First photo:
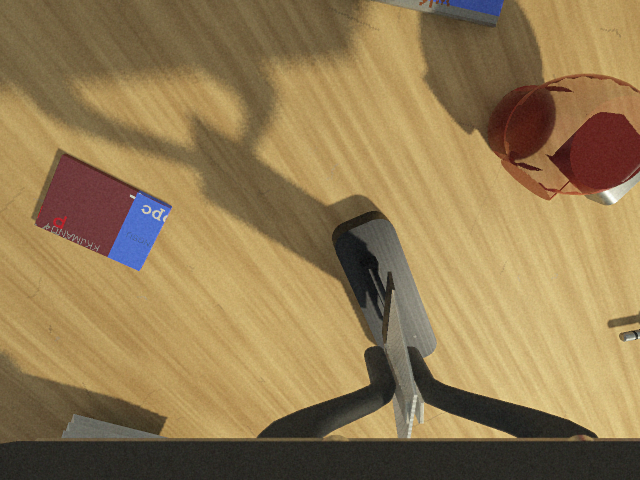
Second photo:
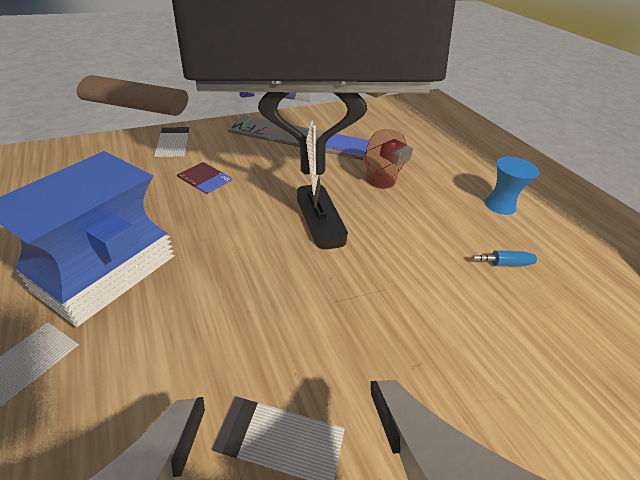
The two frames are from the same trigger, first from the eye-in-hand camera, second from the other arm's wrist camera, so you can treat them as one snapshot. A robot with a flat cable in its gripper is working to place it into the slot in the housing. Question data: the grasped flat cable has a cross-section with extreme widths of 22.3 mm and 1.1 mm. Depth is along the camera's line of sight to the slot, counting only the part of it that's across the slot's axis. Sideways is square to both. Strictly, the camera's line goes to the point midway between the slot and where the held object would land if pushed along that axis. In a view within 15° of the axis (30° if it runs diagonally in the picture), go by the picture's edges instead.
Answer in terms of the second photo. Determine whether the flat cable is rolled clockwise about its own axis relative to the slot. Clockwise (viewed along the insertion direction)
Yes

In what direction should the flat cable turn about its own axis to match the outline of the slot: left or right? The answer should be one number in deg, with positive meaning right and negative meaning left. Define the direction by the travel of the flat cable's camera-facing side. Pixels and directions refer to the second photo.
24

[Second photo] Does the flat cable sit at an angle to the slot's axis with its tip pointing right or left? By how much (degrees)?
Right, 9°

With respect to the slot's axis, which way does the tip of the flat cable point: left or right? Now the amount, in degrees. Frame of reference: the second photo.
Right, 9°

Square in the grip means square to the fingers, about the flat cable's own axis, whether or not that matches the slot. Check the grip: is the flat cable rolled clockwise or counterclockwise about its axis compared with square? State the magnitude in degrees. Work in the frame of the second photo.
Clockwise, 1°

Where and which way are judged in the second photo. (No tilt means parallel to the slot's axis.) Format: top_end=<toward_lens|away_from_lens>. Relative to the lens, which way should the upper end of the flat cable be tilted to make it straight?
top_end=away_from_lens

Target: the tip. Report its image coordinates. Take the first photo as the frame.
(386, 302)

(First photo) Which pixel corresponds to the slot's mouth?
(384, 297)

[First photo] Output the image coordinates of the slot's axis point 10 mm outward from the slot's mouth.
(392, 315)

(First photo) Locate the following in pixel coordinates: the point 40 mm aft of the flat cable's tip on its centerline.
(404, 405)

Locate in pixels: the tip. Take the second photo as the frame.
(317, 196)

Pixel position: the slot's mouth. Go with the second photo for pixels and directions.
(317, 201)

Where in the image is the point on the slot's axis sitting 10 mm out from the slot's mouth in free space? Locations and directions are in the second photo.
(318, 188)

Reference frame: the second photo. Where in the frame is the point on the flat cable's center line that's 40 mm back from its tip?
(311, 141)

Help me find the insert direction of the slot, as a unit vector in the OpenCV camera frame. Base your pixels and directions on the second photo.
[-0.07, 0.74, 0.67]

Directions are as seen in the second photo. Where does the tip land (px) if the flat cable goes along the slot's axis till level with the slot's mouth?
(317, 201)

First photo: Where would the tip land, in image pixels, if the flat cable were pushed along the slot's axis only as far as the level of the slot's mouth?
(383, 296)

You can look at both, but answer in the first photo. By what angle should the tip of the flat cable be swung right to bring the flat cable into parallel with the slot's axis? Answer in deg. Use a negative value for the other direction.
-9

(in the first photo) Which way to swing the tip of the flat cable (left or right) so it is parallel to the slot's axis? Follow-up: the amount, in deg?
Left, 9°
